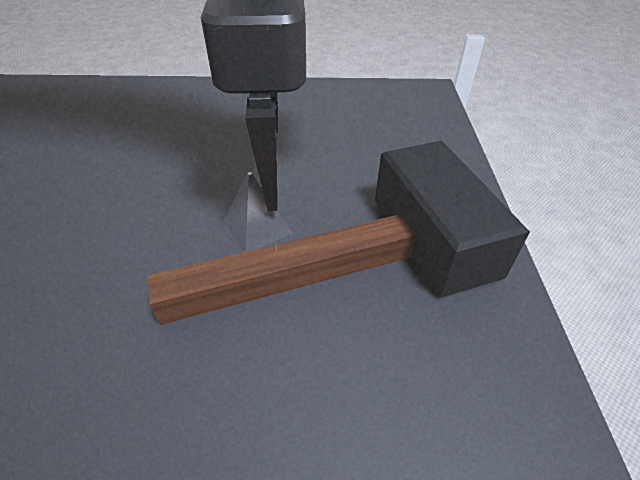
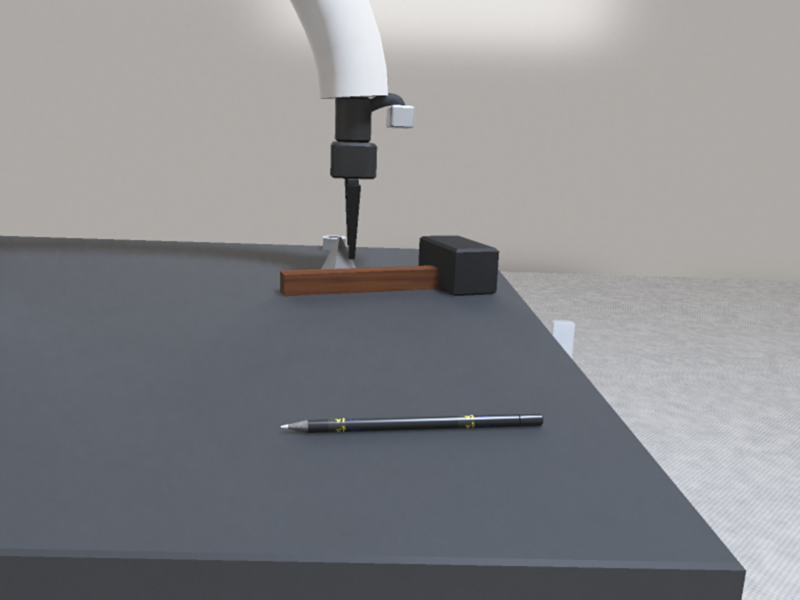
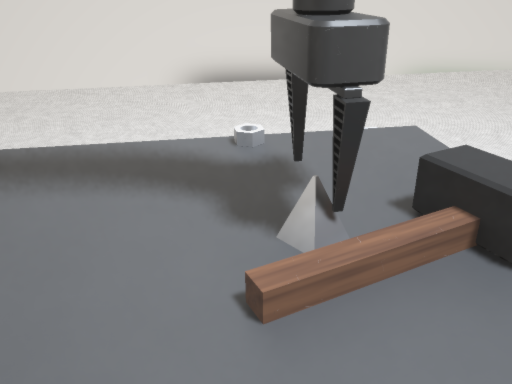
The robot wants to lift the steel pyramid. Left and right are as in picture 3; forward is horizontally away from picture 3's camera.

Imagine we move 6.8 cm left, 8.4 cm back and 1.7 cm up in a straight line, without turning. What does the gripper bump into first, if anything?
Nothing
